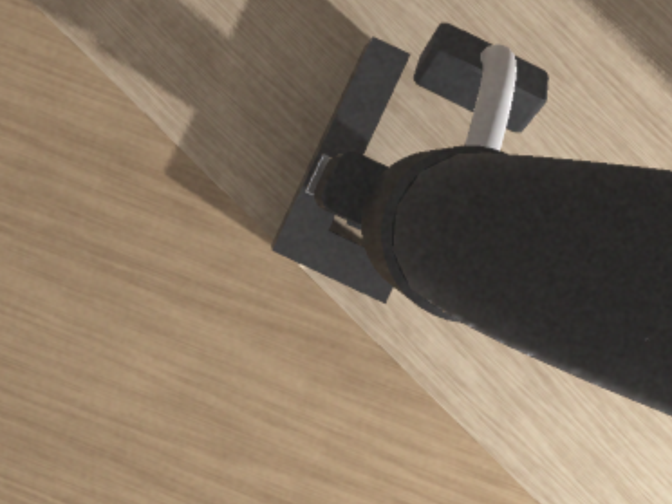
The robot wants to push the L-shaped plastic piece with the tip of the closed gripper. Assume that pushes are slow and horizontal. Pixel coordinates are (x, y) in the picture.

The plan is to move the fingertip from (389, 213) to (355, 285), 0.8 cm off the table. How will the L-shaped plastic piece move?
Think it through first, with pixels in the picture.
In the picture, it goes mostly down.
The center of mass is at (342, 181).
The push's line passes right of the center of mass.
Pushing down, right of the center of mass, turns it clockwise.
Answer: It slides, and turns clockwise by about 10° (seen from above).
